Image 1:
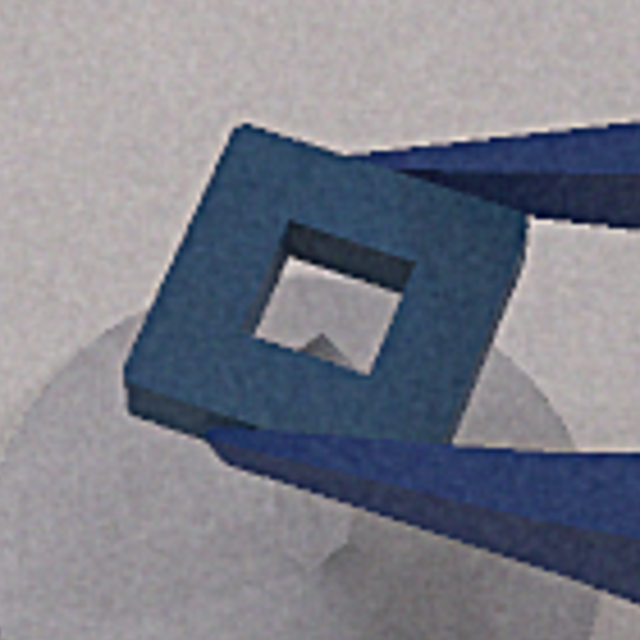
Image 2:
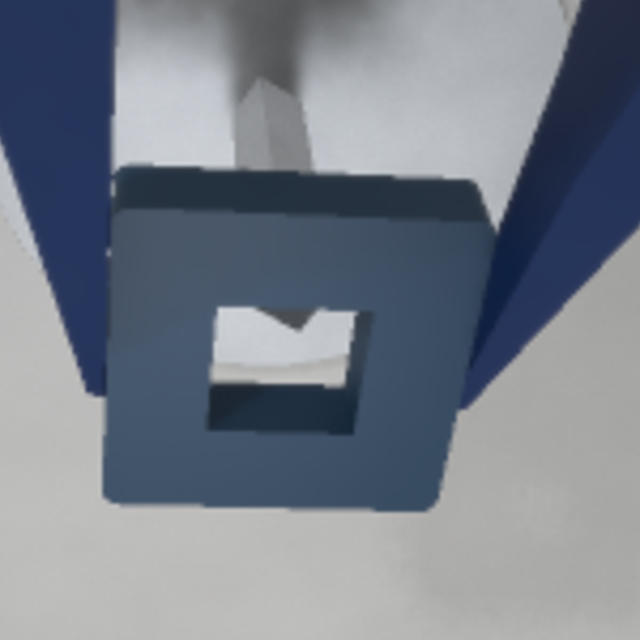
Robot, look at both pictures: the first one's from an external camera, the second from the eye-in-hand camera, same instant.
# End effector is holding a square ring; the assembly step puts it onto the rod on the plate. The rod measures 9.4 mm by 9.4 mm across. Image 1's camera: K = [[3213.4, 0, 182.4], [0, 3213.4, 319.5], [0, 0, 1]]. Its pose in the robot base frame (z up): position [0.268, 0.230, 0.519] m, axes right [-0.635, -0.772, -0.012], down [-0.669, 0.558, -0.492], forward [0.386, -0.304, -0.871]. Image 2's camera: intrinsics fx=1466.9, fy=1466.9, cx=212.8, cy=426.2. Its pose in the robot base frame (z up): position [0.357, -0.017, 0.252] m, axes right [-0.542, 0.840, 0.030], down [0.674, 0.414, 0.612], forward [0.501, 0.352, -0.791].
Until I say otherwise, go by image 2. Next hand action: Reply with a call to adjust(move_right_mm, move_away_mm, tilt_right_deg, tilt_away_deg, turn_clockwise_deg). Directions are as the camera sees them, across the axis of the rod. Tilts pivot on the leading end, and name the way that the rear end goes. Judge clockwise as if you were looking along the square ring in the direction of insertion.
adjust(2.1, 0.7, -1, -1, 29)
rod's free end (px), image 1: (319, 368)
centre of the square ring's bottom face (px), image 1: (327, 332)
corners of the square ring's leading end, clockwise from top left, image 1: (238, 158), (529, 253), (422, 517), (121, 413)
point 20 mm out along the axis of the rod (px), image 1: (322, 306)
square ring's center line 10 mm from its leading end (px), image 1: (328, 301)
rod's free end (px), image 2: (291, 296)
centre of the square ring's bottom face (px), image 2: (280, 324)
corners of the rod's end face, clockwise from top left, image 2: (283, 259), (335, 287), (299, 332), (248, 305)
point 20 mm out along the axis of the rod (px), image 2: (301, 374)
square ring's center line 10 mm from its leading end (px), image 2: (286, 365)
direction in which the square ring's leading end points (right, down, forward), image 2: [-0.05, -0.62, 0.78]
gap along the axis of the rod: 8 mm
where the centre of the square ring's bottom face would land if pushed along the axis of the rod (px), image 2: (277, 294)
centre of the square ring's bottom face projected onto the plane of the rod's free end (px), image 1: (326, 357)
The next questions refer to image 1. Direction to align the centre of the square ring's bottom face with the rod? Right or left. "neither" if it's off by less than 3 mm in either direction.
neither
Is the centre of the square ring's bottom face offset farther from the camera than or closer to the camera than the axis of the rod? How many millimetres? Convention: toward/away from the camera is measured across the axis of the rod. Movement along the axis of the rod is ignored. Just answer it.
farther, 2 mm
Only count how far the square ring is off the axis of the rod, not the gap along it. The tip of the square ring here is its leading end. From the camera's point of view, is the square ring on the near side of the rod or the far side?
The far side.
